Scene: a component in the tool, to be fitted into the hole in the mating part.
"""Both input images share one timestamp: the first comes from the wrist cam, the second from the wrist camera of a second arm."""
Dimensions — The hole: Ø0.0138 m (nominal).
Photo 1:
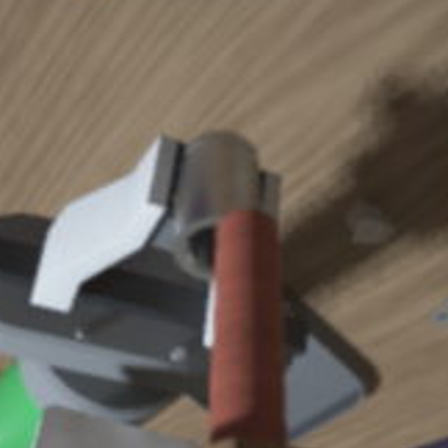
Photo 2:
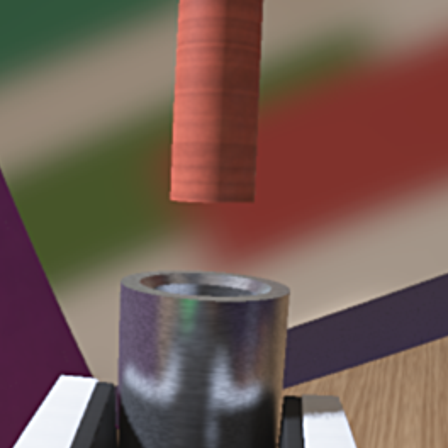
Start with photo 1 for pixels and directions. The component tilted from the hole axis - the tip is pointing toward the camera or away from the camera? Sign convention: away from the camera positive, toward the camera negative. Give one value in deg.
0

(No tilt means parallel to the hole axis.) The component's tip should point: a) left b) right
a

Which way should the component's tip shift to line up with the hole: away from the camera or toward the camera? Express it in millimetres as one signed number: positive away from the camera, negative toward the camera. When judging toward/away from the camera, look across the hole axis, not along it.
+15.0

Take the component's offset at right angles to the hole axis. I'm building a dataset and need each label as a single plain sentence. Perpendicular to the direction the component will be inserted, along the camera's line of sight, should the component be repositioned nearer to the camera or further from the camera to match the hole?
It should be repositioned further from the camera.

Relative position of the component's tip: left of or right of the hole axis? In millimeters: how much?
Right, 6.3 mm

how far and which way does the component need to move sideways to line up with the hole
6.3 mm left
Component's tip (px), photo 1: (248, 231)
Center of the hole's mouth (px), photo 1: (218, 250)
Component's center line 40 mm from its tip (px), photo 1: (247, 404)
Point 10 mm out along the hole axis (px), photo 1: (218, 283)
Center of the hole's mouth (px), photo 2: (205, 283)
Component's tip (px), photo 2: (212, 200)
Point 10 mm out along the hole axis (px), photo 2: (210, 202)
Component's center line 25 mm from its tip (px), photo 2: (219, 31)
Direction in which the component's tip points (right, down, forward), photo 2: [-0.04, 0.98, 0.18]
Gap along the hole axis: 9.6 mm
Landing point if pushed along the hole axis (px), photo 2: (208, 265)
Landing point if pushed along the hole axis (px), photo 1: (247, 200)
